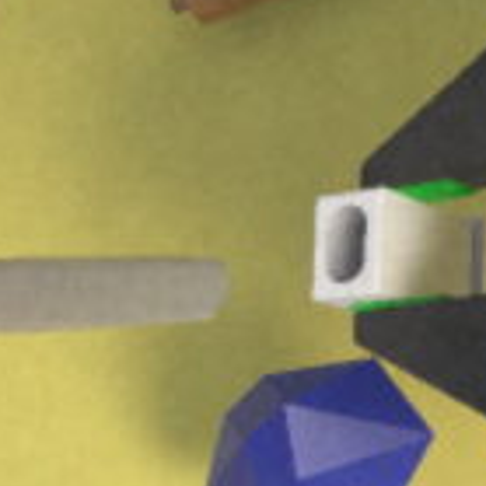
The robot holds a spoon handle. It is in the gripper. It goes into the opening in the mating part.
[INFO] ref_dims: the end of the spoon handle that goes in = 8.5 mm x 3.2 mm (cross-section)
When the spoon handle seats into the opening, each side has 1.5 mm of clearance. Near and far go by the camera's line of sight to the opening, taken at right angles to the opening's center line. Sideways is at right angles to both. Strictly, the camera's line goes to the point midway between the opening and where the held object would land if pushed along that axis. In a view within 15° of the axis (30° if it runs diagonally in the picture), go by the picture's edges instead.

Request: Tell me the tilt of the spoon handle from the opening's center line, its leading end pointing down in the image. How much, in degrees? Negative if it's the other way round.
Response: -5

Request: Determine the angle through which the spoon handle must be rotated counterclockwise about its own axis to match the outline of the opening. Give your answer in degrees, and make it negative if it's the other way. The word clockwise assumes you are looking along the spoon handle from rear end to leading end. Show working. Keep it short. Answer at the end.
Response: Across its leading end, its midline runs from [217, 306] to [224, 270]
Matched to the opening, that would run from [221, 307] to [220, 270]
So it's rolled about 14° clockwise
=> 14

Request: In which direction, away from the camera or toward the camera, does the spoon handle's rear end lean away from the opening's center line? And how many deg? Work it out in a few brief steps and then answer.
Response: Leading end at [221, 288]
50 mm back along its center line: [43, 294]
If it were straight, that would be at [2, 237]
The difference has a component of 52.3 px toward the camera
At about 6.89 px/mm, that's 52.3 / 6.89 = 7.6 mm
Its rear end leans asin(7.6 / 50) = 9° that way, so its leading end points away from the camera
=> Toward, 9°

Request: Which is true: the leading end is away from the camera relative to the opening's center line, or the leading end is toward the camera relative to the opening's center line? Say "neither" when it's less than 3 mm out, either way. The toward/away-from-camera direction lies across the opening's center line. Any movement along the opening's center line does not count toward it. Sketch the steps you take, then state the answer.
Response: Leading end at [221, 288], opening at [345, 244]
Gap along the axis ≈ 22.4 mm
Pushed straight in, it lands at [294, 306]
Its miss has a component of 25.2 px away from the camera
Scale that way ≈ 6.15 px/mm
Offset = 25.2 / 6.15 = 4.1 mm
=> Away
